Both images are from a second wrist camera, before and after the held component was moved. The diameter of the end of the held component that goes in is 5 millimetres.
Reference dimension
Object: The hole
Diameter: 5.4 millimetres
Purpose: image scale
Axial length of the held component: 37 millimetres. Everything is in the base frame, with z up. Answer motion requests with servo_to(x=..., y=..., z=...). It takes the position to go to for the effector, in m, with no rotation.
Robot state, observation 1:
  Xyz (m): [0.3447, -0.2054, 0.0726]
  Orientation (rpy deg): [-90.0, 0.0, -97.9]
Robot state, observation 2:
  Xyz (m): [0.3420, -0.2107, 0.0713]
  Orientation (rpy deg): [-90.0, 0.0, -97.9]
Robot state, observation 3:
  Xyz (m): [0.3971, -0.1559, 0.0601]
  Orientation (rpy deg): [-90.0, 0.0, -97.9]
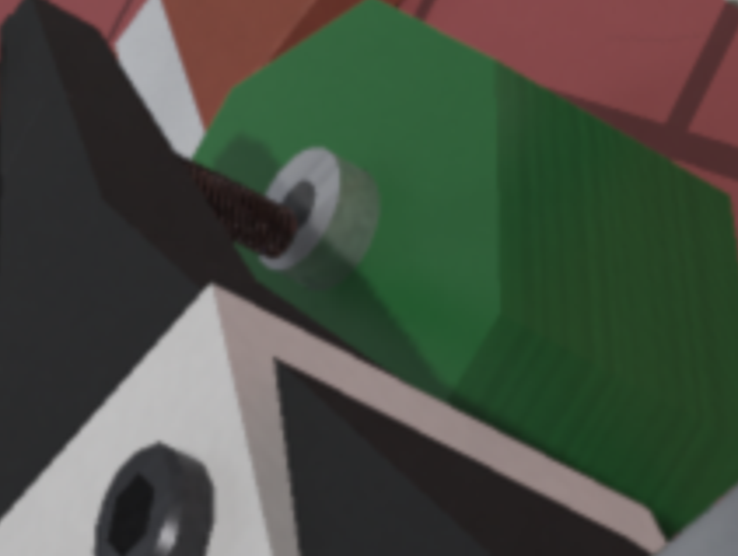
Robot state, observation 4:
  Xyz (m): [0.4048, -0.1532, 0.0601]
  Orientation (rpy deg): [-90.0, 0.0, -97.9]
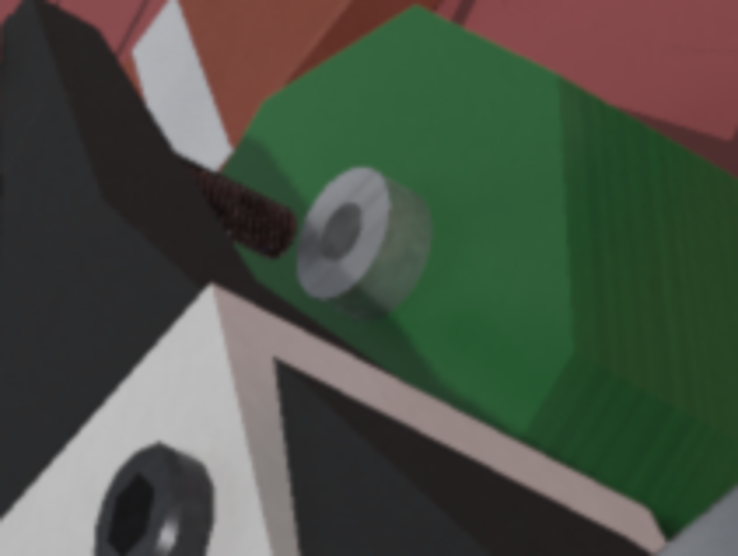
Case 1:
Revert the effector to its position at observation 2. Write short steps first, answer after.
Now at [0.4048, -0.1532, 0.0601]
Move by [-0.0628, -0.0575, 0.0112]
x: 0.4048 - 0.0628 = 0.3420
y: -0.1532 - 0.0575 = -0.2107
z: 0.0601 + 0.0112 = 0.0713
=> servo_to(x=0.3420, y=-0.2107, z=0.0713)

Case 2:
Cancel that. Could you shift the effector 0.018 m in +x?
servo_to(x=0.4228, y=-0.1532, z=0.0601)
